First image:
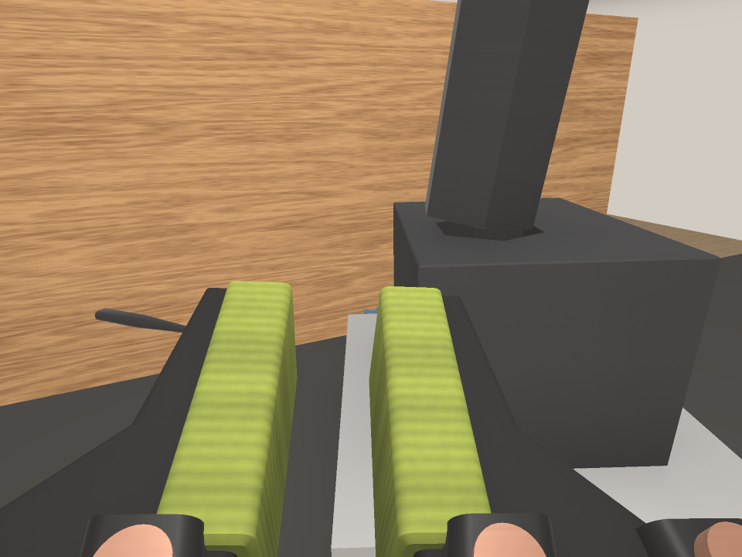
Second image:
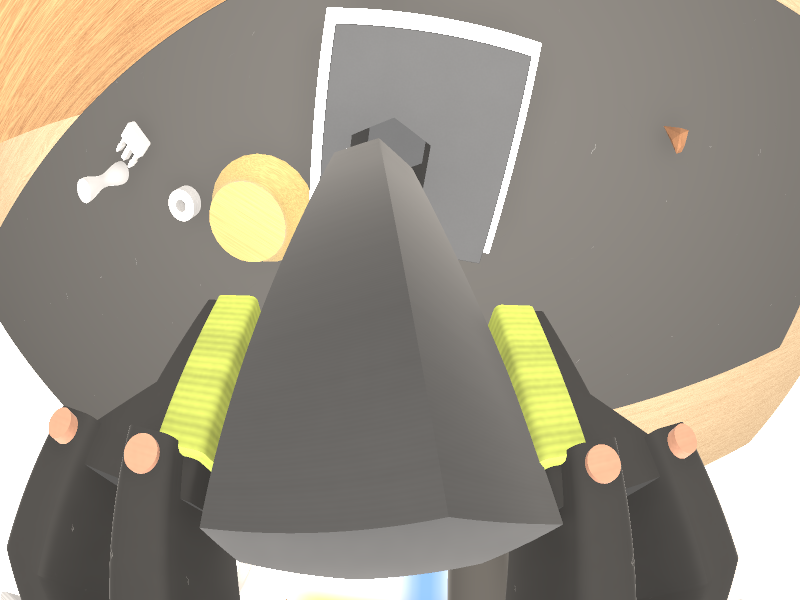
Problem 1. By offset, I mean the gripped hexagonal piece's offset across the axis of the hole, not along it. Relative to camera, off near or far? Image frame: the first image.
Near
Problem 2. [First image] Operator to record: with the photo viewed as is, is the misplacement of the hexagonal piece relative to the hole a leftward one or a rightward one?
Leftward
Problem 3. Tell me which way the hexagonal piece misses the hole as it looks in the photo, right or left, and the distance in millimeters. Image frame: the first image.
Left, 4 millimeters
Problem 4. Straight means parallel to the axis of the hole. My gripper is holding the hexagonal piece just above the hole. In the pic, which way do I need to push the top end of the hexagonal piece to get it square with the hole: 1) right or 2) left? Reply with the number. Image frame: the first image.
2
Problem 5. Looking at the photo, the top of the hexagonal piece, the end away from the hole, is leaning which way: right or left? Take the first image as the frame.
right
